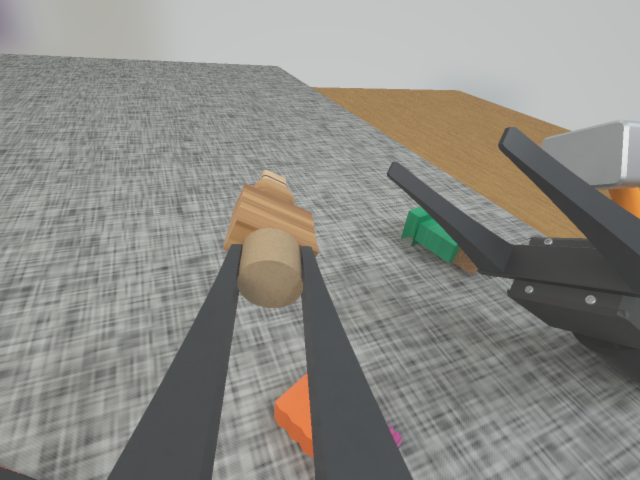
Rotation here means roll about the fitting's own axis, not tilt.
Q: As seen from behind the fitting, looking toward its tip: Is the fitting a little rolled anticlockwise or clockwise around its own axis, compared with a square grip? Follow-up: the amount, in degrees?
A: 23 degrees clockwise
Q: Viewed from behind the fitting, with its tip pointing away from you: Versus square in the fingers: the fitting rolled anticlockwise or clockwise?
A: clockwise
